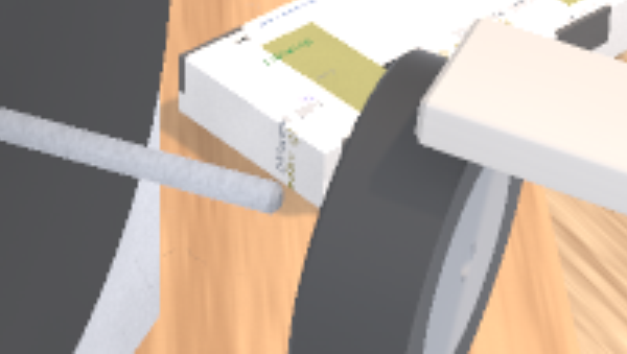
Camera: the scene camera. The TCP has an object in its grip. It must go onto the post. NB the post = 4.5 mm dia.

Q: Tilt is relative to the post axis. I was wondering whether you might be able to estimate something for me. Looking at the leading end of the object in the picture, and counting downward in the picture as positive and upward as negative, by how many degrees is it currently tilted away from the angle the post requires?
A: -4°
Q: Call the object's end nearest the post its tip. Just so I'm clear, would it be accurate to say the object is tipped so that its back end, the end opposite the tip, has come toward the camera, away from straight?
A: No
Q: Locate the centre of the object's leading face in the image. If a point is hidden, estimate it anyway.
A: [358, 223]
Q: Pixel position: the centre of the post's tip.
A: [280, 200]
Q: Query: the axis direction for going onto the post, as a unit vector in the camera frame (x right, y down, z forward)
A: [-0.92, -0.18, 0.36]
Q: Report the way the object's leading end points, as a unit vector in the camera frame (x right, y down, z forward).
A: [-0.91, -0.26, 0.32]
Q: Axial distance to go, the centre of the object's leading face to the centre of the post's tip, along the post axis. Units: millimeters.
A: 13 mm
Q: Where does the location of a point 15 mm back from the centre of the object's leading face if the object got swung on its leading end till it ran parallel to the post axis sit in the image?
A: [461, 252]
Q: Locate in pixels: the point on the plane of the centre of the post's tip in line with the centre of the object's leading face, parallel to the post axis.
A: [272, 200]
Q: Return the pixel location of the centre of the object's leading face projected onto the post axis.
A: [365, 223]
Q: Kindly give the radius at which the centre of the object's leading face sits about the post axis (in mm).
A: 4 mm
